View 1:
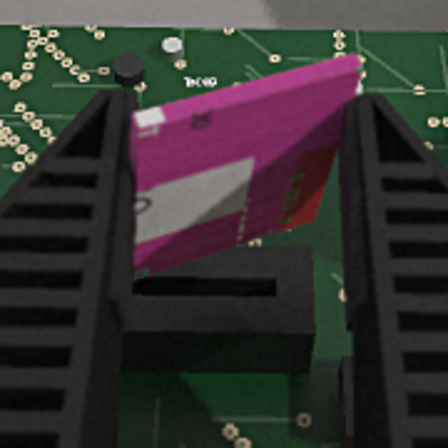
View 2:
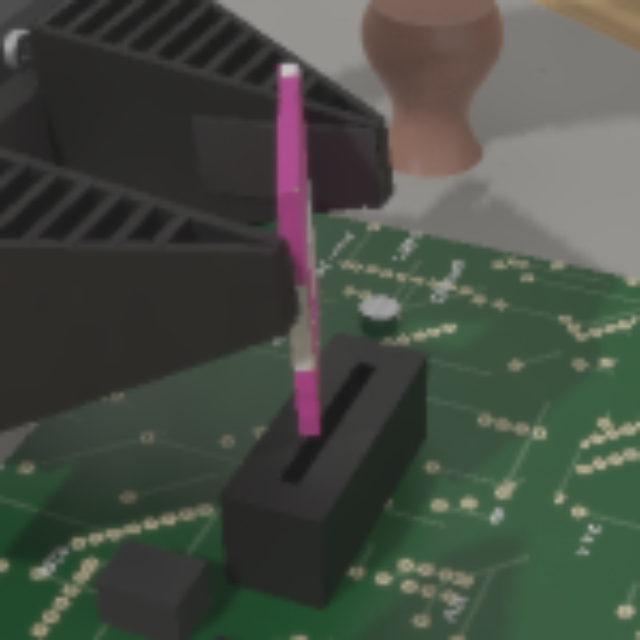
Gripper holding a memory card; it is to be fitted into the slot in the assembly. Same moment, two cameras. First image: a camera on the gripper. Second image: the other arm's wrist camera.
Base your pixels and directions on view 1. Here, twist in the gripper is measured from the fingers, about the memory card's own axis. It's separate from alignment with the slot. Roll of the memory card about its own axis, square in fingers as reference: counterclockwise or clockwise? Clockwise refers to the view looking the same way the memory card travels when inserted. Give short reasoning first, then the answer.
Across its bottom, its midline runs from (130, 273) to (310, 214)
Square in the fingers, that would run from (125, 237) to (319, 248)
So it's rolled about 23° counterclockwise
=> Counterclockwise

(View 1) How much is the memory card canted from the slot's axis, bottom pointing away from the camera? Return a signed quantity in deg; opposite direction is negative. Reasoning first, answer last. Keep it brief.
Bottom at (223, 242)
30 mm back along its center line: (249, 100)
If it were straight, that would be at (222, 96)
The difference has a component of 5.1 px towards the camera
At about 8.04 px/mm, that's 5.1 / 8.04 = 0.6 mm
Its top leans asin(0.6 / 30) = 1° that way, so its bottom points away from the camera
=> 1

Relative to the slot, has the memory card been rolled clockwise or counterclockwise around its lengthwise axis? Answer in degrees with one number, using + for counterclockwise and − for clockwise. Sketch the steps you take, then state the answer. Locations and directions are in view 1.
Across its bottom, its midline runs from (130, 273) to (310, 214)
Matched to the slot, that would run from (125, 237) to (319, 248)
So it's rolled about 23° counterclockwise
=> 23

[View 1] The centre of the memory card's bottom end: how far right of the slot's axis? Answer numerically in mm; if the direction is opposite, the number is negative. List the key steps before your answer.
Bottom at (223, 242), slot at (184, 286)
Gap along the axis ≈ 12.1 mm
Pushed straight in, it lands at (223, 287)
Its miss has a component of 39.3 px right
Scale that way ≈ 7.53 px/mm
Offset = 39.3 / 7.53 = 5.2 mm
=> 5.2

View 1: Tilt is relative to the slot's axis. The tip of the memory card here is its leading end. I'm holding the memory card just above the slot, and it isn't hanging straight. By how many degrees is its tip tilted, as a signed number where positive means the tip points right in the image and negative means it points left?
-5°

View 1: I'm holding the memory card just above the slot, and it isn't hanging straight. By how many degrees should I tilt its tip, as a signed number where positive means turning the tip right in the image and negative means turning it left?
5°
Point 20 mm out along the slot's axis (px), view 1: (178, 209)
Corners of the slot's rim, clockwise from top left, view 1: (94, 276), (275, 279), (275, 296), (92, 293)
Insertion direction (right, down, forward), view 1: [-0.02, 0.64, 0.77]
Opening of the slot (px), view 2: (329, 420)
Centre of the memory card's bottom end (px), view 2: (309, 362)
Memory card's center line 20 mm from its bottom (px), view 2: (296, 219)
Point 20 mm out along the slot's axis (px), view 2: (327, 280)
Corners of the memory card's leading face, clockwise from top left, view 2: (300, 296), (318, 295), (319, 435), (300, 436)
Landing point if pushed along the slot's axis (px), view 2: (311, 445)
